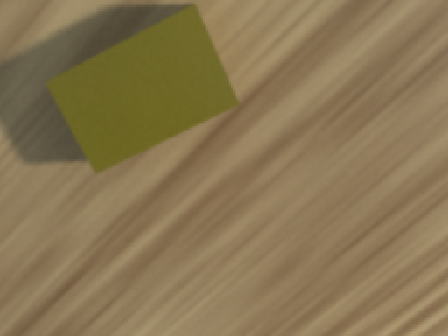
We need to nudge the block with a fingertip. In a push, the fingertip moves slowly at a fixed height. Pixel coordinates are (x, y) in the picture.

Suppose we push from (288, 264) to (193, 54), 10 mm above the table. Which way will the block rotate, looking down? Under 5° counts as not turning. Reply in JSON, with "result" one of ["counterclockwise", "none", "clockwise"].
{"result": "counterclockwise"}
